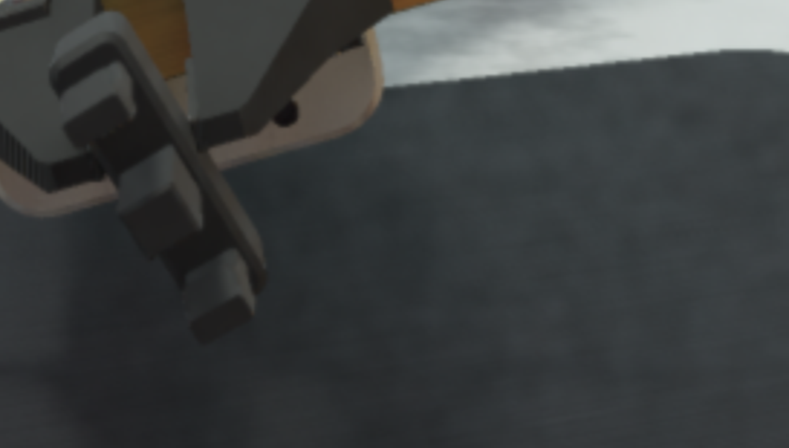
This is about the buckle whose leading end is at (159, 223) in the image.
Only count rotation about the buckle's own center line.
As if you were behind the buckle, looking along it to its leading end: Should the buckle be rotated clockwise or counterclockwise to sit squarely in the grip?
Counterclockwise
